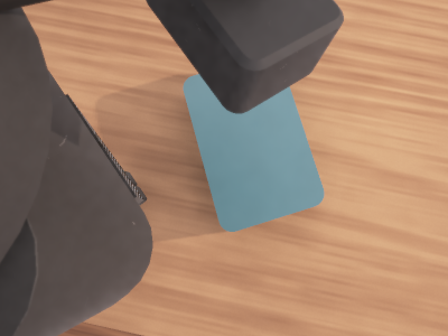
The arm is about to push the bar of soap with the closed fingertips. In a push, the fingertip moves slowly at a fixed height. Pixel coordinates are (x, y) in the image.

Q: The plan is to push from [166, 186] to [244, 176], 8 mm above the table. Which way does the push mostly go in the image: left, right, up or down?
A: right

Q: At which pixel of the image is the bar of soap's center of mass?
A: [253, 142]

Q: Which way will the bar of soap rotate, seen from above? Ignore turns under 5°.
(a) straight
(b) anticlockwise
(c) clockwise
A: b
